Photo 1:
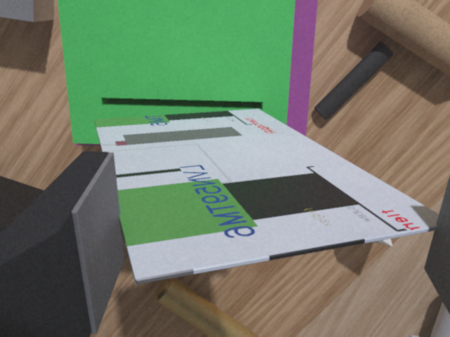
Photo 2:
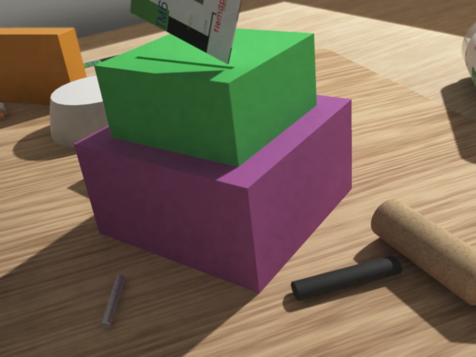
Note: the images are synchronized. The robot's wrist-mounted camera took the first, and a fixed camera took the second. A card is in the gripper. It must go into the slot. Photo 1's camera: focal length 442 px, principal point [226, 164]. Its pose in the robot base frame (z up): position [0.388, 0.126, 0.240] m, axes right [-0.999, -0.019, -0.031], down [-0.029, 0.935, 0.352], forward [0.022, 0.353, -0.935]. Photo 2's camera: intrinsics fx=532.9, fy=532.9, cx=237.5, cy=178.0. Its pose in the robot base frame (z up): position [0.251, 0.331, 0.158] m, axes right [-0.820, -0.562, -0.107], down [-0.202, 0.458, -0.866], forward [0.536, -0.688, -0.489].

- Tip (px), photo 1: [181, 114]
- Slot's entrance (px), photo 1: [181, 103]
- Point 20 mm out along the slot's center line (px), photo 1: [173, 118]
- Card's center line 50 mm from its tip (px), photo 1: [233, 168]
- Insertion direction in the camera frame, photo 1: [0.03, -0.35, 0.94]
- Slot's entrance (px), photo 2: [181, 62]
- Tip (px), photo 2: [177, 37]
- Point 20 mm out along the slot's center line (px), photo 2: [173, 16]
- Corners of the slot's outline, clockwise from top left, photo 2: [133, 58], [137, 56], [235, 67], [231, 69]
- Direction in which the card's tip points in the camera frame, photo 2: [-0.19, 0.74, 0.65]
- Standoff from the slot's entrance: 11 mm
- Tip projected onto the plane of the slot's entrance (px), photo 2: [181, 63]
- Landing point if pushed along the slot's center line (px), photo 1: [185, 106]
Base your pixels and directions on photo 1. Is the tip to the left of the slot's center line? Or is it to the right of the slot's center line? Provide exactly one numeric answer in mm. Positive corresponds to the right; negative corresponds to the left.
1
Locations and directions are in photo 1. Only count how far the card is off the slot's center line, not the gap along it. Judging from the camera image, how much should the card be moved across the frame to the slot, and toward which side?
1 mm toward the left
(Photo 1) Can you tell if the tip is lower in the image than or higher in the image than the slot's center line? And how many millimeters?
Lower, 1 mm
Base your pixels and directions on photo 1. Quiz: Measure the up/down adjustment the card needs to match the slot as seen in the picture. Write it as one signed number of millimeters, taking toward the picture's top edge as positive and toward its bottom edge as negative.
+1 mm
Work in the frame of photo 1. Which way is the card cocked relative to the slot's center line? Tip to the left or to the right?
Left
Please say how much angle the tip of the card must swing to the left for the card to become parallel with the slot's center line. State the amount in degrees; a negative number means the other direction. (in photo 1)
-21
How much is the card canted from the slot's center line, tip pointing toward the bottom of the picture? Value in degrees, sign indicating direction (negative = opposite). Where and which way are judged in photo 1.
0
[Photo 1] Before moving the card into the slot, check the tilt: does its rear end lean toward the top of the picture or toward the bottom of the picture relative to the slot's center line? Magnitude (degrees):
0°
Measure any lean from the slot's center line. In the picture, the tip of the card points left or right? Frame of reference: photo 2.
left
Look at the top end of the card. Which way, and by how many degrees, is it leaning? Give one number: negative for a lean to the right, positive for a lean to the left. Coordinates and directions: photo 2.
-15°
